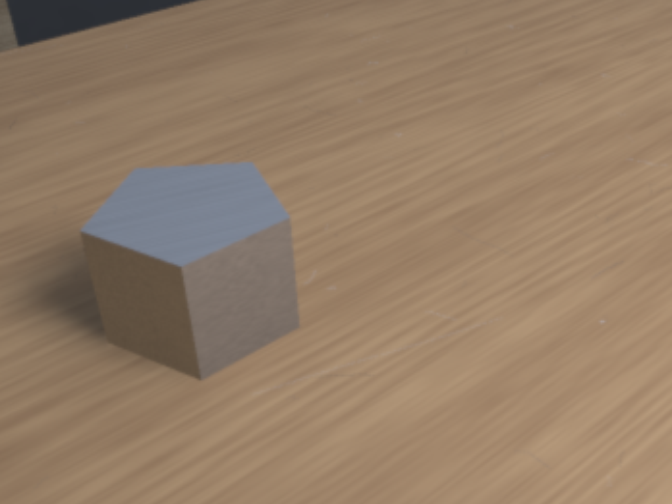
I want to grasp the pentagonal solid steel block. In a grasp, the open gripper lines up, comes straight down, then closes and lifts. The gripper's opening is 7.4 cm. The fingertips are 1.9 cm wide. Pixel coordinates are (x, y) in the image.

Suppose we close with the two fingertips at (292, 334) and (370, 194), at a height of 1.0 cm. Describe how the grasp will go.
A finger catches its edge, and pushes it aside.
